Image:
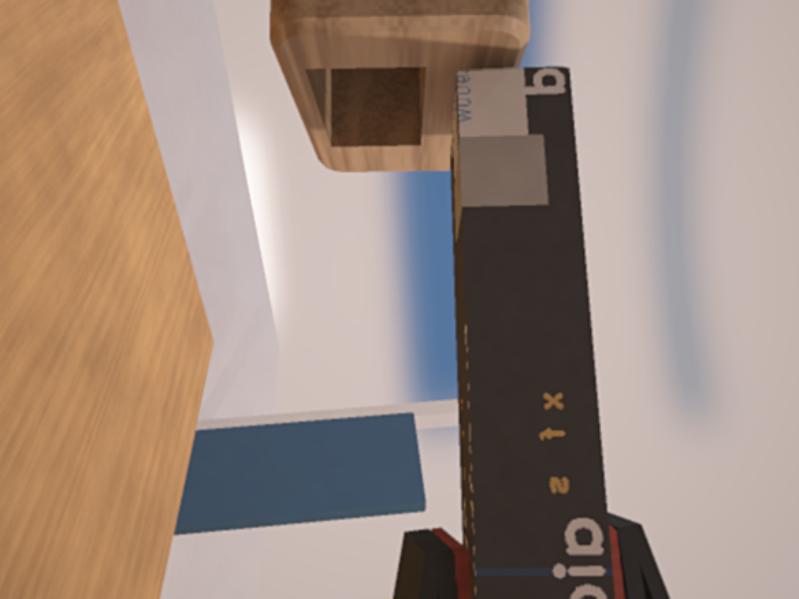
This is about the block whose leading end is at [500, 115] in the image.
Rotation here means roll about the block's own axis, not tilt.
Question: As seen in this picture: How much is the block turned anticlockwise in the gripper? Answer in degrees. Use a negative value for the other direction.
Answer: +14
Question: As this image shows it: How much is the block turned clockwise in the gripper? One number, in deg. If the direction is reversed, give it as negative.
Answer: -14
